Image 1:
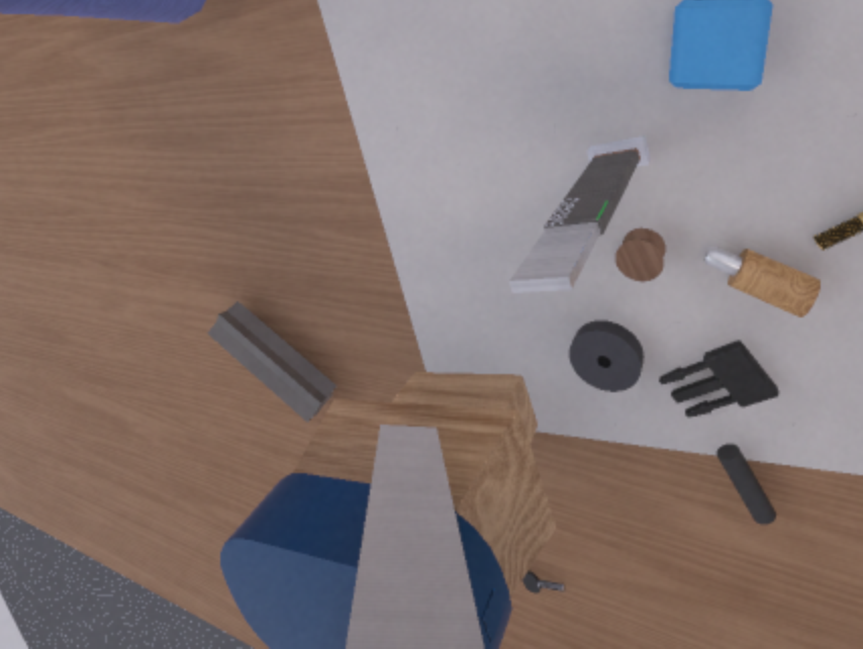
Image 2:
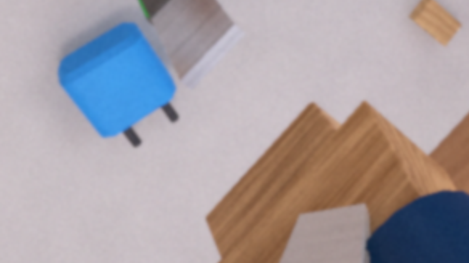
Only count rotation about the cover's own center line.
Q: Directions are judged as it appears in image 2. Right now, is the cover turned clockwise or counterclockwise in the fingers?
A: Counterclockwise

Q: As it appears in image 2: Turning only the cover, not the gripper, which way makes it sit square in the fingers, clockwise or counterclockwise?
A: Clockwise

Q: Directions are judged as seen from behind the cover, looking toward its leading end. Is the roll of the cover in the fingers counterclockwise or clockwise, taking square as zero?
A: Counterclockwise
